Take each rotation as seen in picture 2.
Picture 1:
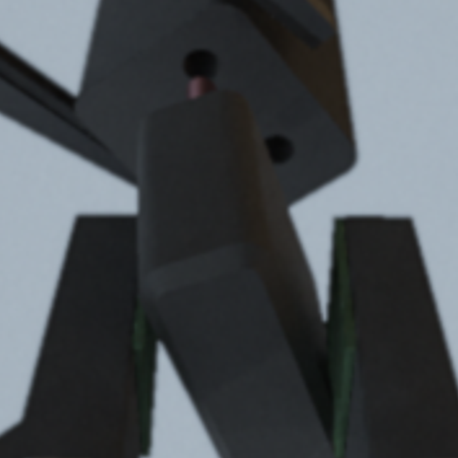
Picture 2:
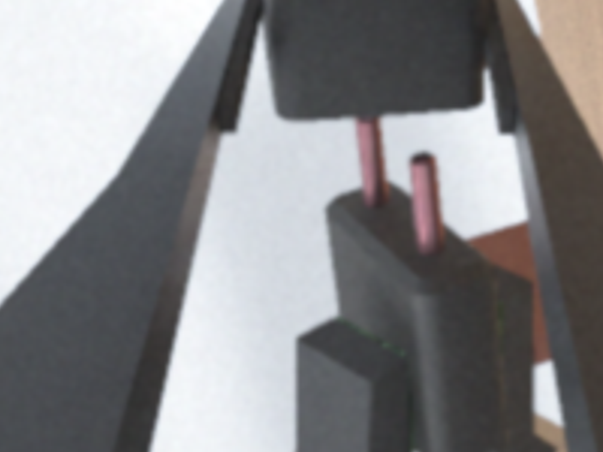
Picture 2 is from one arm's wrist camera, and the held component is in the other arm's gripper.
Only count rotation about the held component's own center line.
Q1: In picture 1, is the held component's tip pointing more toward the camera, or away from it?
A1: away
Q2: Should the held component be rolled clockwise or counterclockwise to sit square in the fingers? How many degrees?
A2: counterclockwise, 19°
